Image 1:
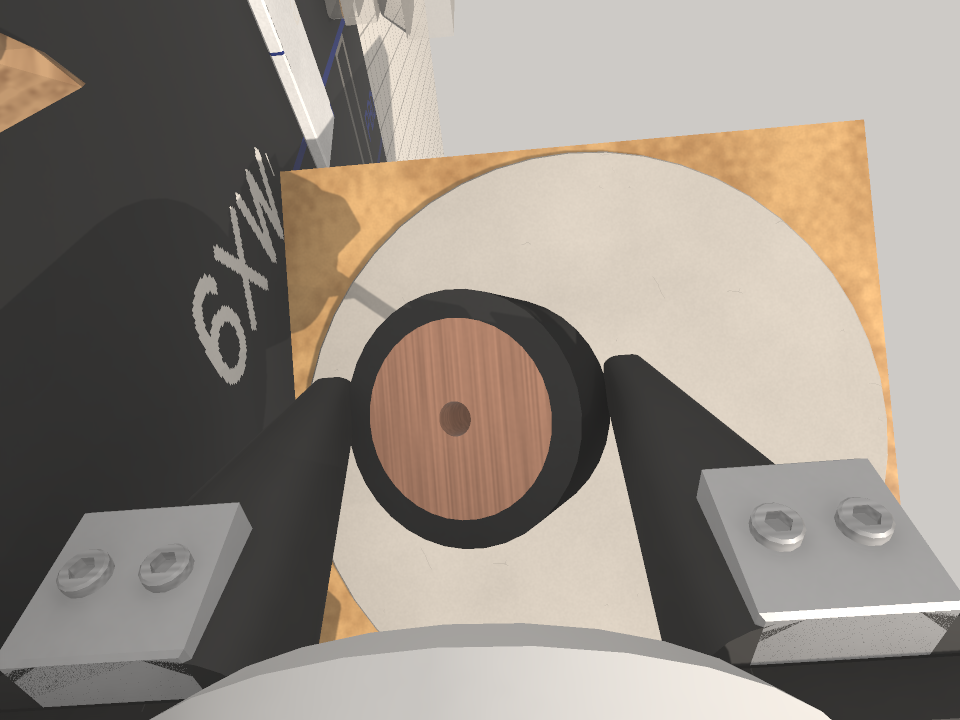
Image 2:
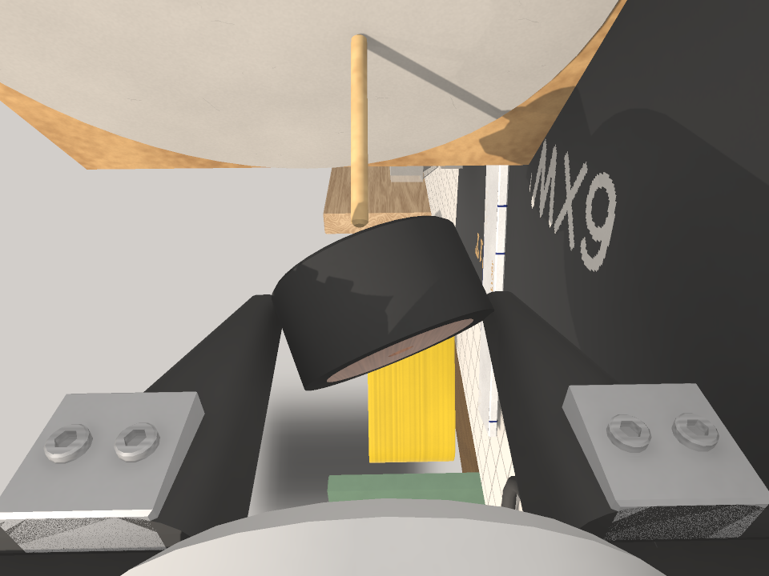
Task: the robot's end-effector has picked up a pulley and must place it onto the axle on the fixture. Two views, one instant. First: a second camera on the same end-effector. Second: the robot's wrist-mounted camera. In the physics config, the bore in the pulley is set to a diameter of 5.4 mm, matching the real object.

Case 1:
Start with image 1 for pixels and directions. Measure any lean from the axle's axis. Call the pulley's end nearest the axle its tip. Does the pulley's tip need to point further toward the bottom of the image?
Yes

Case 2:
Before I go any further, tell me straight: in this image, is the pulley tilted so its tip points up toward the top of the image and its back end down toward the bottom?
Yes

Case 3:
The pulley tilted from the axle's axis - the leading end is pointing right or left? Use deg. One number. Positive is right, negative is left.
+21

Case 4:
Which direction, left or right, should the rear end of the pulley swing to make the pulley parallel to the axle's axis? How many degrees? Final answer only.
right, 21 degrees

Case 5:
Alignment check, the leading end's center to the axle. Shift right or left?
right

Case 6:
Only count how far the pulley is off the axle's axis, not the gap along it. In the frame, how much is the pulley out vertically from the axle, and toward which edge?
1.0 mm, toward the bottom edge

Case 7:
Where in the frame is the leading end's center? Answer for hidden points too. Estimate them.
(502, 408)

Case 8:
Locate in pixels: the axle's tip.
(507, 400)

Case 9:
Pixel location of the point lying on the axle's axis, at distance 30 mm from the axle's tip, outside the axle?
(507, 408)

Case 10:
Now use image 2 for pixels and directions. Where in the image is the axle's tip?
(359, 225)

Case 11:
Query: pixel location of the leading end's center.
(364, 264)

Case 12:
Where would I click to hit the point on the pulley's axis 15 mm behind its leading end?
(392, 331)

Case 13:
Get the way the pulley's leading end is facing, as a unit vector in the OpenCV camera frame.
[-0.38, -0.90, 0.22]

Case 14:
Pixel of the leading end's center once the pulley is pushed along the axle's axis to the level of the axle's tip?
(364, 223)

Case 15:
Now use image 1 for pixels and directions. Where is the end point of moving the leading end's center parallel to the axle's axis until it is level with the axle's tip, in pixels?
(502, 405)

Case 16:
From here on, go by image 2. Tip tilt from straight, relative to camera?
2° away from the camera.
